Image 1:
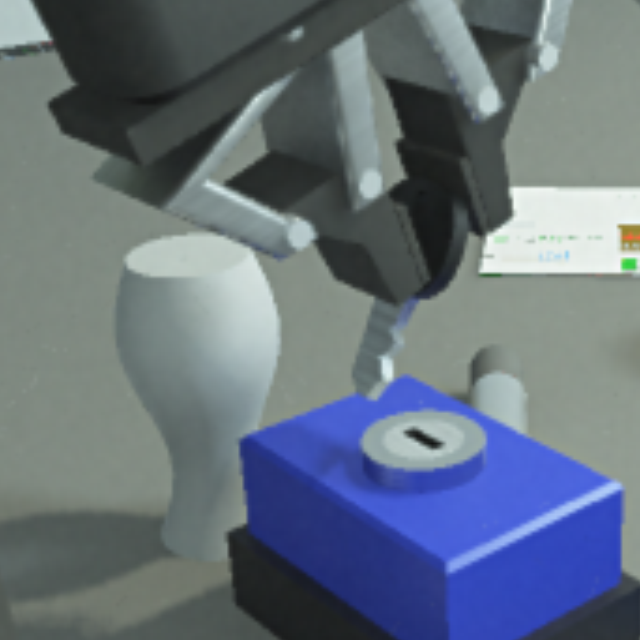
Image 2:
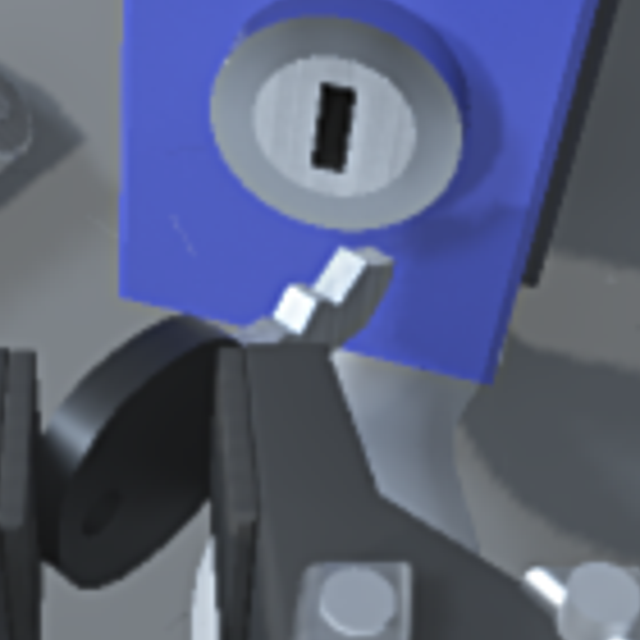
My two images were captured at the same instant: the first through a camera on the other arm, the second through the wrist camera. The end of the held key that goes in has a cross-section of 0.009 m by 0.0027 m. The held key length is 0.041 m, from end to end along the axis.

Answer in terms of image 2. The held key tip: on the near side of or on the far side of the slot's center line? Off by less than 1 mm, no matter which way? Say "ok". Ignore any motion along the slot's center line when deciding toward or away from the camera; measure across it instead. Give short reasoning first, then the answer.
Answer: Image 2: tip at (380, 265), slot at (333, 128)
Image 1: tip at (366, 396), slot at (423, 438)
Let g be the gap along the axis, d the offset away from image 2's camera, and s the offset to the right in image 2
s ≈ 7.9 mm
In image 2 it looks 9.9 mm out along the axis: 0.59 g + 0.8 d - 0.04 s = 9.9
In image 1 it looks 8.2 mm out along the axis: 0.88 g + 0.41 d - 0.24 s = 8.2
Solving: g = 8.4 mm, d = 6.6 mm
Answer: Far side
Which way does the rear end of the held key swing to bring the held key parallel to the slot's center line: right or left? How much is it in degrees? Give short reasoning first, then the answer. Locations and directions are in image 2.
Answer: Tip at (380, 265)
30 mm back along its center line: (146, 449)
If it were straight, that would be at (305, 522)
The difference has a component of 174.7 px left
At about 13.33 px/mm, that's 174.7 / 13.33 = 13.1 mm
Its rear end leans asin(13.1 / 30) = 26° that way, so its tip points right
Answer: Right, 26°
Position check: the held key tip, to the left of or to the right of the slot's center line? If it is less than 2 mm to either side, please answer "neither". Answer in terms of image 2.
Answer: Right
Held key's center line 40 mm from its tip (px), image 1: (433, 186)
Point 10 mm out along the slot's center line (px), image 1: (421, 390)
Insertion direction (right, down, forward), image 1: [0.01, 0.88, 0.48]
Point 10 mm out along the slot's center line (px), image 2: (308, 194)
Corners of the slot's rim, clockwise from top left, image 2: (321, 81), (357, 88), (344, 174), (310, 166)
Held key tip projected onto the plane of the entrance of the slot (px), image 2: (397, 208)
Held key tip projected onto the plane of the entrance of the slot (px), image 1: (369, 437)
